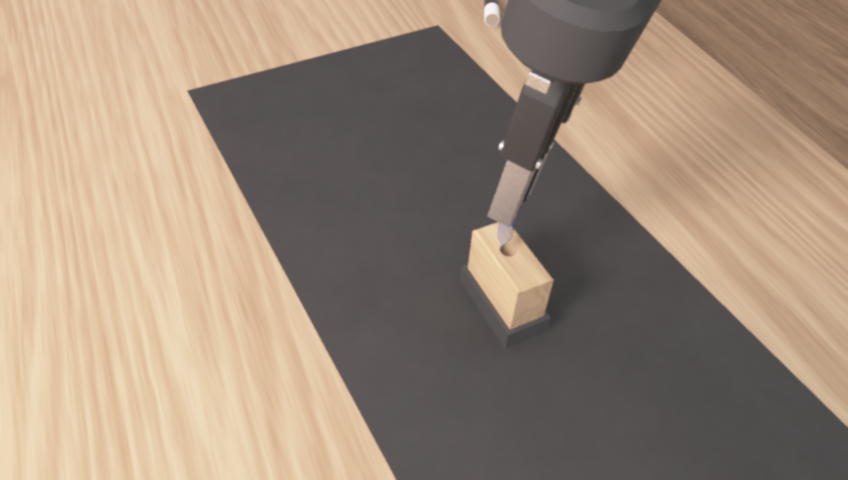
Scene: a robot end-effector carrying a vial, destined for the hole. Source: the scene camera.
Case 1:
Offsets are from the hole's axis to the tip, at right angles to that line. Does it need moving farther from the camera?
Yes.
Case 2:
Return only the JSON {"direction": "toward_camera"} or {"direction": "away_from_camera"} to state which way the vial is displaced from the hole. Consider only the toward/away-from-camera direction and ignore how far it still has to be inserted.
{"direction": "toward_camera"}
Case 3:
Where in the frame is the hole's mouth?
(508, 249)
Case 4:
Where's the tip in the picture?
(502, 245)
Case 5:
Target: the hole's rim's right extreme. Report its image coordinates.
(517, 251)
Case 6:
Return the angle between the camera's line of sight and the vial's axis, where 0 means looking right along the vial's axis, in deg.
46°
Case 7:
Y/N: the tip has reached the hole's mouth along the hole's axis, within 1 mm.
no
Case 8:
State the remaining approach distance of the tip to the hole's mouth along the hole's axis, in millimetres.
6.2 mm
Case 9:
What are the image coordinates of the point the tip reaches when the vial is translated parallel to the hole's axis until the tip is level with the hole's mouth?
(501, 252)
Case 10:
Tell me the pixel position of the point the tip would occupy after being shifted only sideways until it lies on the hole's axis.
(509, 242)
